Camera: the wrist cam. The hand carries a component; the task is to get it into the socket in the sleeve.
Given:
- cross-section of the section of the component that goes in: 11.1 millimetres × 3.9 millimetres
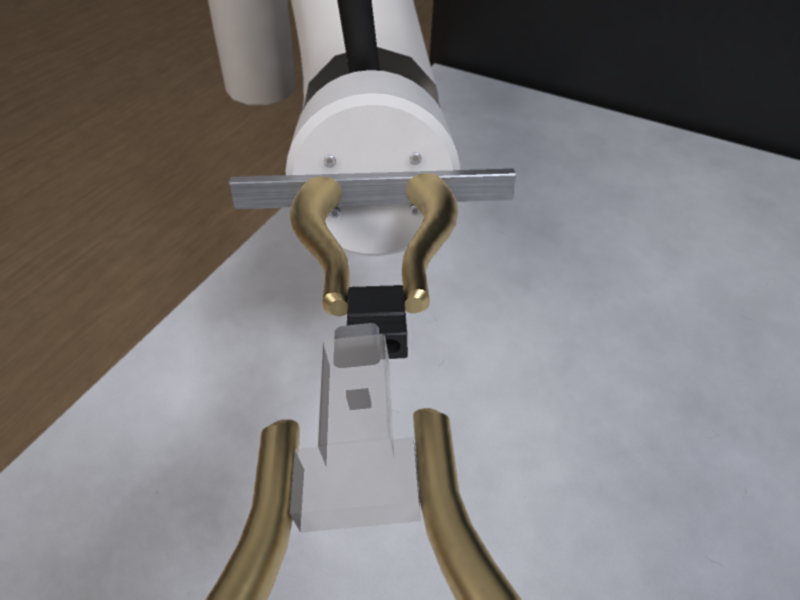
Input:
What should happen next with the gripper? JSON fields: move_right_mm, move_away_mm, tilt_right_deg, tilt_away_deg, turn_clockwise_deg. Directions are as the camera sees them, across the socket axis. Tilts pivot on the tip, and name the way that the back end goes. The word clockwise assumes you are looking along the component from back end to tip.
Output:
{"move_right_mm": 5.3, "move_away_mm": 12.2, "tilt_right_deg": -1, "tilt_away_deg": -9, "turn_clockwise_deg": 5}

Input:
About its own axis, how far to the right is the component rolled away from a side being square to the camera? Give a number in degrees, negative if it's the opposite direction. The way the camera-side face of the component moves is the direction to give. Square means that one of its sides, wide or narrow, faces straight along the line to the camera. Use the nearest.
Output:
-8.5

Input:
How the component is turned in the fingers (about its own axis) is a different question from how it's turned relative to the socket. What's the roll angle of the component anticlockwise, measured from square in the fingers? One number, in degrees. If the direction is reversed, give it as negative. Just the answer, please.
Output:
+2.3
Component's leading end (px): (356, 329)
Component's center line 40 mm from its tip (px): (357, 482)
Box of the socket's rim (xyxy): [354, 340, 399, 355]
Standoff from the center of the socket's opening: 7 mm
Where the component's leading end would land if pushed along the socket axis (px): (357, 312)
